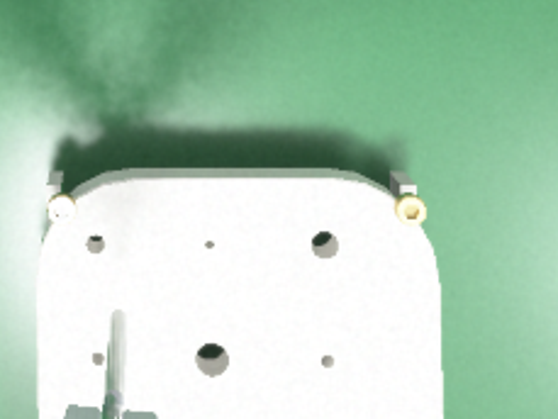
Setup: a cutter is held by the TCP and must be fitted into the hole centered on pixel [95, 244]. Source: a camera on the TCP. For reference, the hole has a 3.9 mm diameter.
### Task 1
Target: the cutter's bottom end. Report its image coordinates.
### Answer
(119, 317)

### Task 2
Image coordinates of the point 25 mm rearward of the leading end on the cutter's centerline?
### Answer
(112, 413)

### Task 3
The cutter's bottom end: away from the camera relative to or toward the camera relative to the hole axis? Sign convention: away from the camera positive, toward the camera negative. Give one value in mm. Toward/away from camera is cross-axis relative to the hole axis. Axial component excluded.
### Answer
7.2

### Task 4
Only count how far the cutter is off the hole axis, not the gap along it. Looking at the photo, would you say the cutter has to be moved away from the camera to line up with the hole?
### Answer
No

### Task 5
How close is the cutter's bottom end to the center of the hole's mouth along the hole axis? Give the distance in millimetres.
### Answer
12.0 mm

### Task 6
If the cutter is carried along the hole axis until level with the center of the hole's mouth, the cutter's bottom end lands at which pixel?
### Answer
(118, 282)

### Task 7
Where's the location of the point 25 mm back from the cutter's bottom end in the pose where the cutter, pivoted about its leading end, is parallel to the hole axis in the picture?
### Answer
(119, 410)

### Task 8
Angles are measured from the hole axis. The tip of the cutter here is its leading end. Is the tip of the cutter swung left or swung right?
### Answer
It's swung right.
